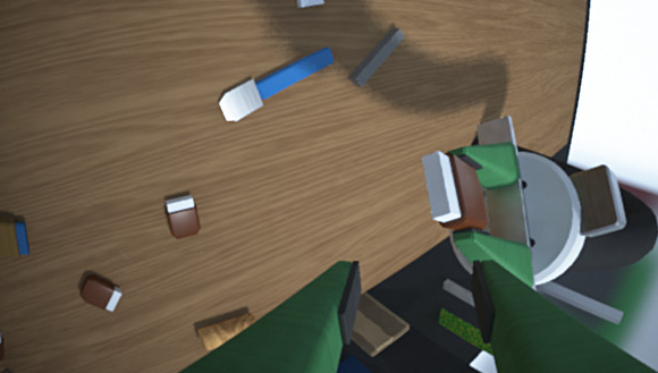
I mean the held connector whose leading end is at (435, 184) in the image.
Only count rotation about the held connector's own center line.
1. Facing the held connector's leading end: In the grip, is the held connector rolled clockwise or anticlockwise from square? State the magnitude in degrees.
7° anticlockwise
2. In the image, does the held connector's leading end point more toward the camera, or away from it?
toward
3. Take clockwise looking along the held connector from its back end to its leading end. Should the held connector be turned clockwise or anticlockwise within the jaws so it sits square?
anticlockwise
